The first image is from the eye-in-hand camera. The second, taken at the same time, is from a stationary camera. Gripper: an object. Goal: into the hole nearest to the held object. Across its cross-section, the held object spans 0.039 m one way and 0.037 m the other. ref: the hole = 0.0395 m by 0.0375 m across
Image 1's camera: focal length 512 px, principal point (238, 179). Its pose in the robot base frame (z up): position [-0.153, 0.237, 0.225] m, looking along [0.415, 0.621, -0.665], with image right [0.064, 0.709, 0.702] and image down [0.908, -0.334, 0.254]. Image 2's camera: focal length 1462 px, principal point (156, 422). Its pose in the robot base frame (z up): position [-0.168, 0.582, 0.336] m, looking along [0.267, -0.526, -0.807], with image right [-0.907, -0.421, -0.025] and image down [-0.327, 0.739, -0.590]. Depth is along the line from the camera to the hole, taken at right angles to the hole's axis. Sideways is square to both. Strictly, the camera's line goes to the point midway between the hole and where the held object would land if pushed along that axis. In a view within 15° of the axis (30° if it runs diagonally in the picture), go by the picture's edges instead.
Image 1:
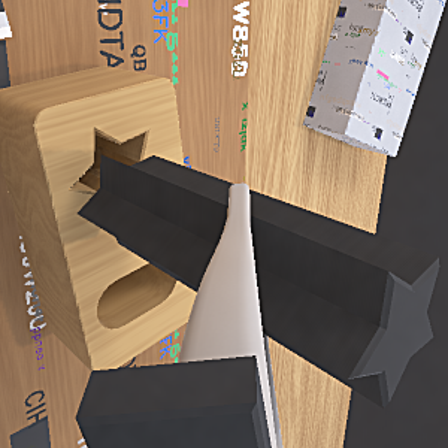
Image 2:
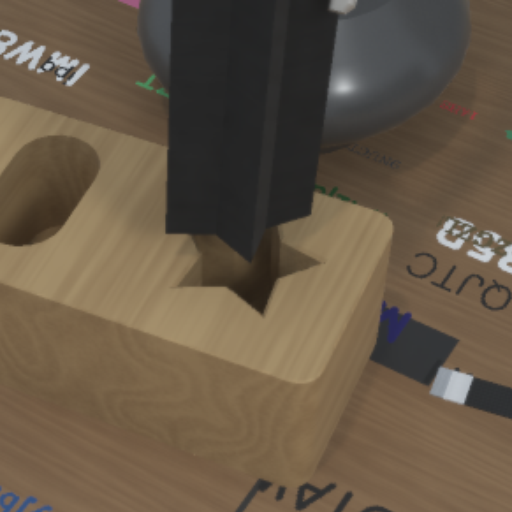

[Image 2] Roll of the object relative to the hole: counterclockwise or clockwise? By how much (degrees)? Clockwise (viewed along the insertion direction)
clockwise, 0.4 degrees

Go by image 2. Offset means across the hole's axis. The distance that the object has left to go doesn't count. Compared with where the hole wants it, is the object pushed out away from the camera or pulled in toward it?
Pushed out

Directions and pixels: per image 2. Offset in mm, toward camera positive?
-7.0 mm

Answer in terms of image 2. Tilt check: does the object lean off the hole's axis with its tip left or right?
left

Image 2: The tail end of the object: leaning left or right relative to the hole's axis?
right

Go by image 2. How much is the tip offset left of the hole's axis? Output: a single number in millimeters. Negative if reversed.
3.3

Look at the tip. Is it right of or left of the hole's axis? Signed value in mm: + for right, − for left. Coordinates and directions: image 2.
-3.3
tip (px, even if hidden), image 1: (122, 194)
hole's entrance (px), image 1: (118, 171)
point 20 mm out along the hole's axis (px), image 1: (146, 184)
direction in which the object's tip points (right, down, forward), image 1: [-0.68, -0.23, 0.69]
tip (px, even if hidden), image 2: (233, 210)
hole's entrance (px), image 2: (244, 254)
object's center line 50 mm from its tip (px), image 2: (244, 59)
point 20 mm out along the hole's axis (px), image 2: (246, 201)
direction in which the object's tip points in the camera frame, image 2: [-0.01, 0.60, 0.80]
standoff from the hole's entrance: 9.4 mm
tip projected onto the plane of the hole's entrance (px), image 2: (232, 235)
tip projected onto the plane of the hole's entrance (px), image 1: (109, 188)

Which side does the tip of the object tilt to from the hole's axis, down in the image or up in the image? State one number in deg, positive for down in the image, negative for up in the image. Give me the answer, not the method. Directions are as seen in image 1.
0.3

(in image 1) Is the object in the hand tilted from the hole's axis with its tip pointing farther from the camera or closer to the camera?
farther

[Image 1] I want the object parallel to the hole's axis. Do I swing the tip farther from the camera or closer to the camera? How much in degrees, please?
closer, 2.3 degrees
